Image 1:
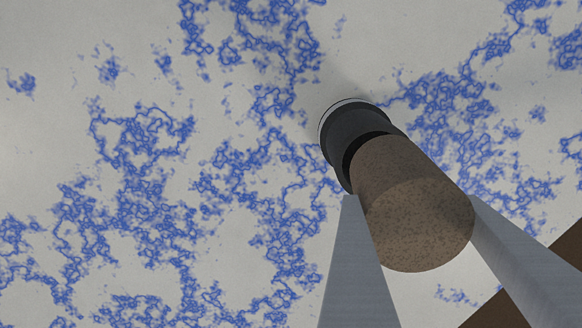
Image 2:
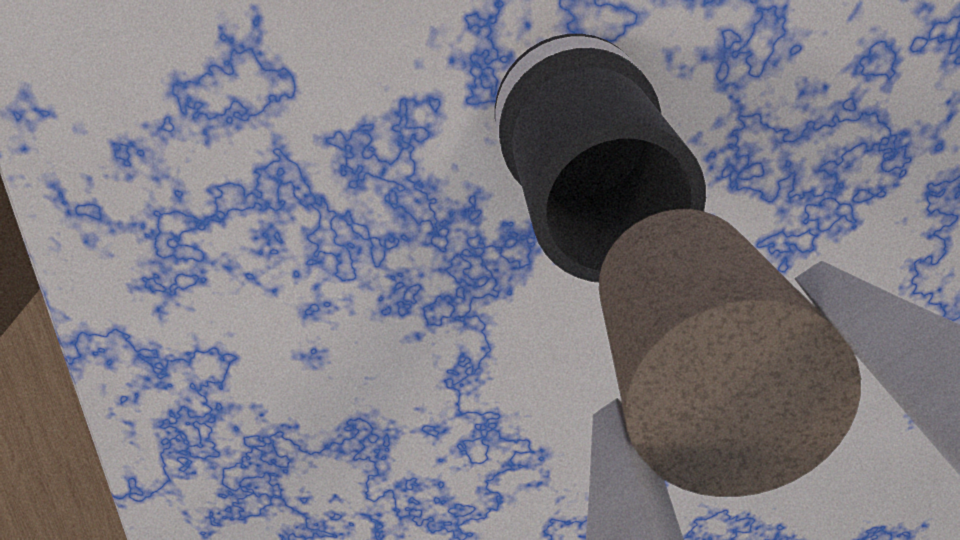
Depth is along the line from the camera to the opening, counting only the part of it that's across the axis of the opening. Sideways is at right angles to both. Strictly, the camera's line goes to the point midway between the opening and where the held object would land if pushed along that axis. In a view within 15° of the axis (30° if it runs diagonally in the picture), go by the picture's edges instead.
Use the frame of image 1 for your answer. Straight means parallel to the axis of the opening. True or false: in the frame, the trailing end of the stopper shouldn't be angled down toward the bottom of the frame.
True
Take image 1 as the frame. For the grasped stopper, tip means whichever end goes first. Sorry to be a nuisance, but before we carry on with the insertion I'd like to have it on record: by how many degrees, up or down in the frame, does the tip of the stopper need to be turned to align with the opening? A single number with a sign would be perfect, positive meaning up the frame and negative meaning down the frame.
-7°
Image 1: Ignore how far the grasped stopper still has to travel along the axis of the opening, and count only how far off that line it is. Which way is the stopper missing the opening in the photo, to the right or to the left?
It's missing it to the left.
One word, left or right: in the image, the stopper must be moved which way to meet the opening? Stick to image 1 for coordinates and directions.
right
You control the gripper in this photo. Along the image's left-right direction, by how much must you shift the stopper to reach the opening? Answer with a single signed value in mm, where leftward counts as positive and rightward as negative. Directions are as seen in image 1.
-2.2 mm
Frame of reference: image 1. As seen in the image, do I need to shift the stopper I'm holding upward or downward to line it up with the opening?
downward
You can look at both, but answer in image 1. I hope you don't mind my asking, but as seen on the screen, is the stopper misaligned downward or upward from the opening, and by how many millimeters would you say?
Upward, 6.1 mm
